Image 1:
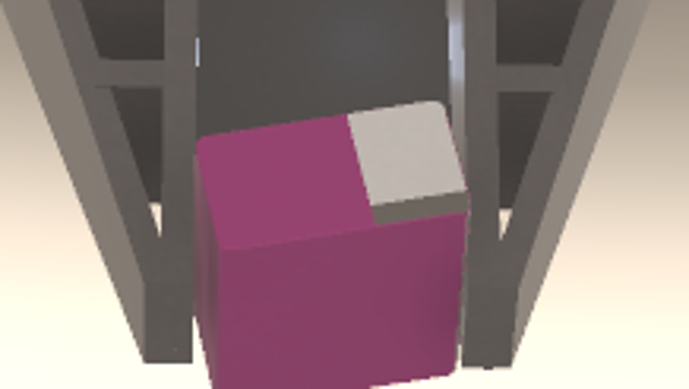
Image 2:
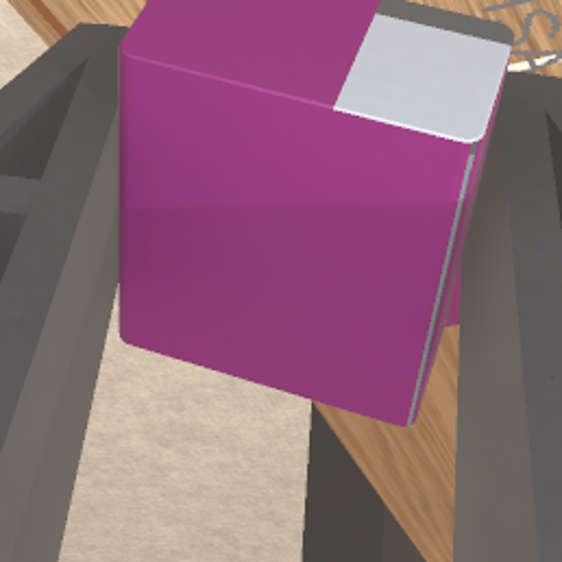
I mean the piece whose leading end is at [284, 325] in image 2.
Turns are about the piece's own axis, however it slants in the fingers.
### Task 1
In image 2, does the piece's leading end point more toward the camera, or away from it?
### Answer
Away
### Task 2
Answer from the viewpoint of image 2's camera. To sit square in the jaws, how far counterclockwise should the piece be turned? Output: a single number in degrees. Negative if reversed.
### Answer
12
